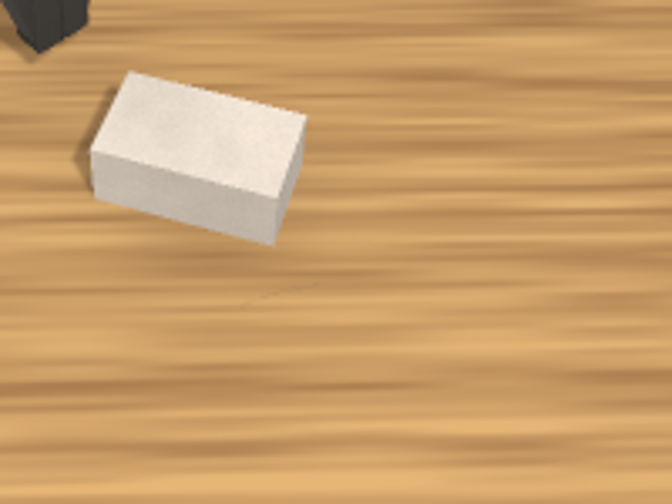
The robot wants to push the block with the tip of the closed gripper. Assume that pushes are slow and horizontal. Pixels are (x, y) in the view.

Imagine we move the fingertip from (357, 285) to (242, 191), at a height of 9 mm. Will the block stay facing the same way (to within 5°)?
Yes.
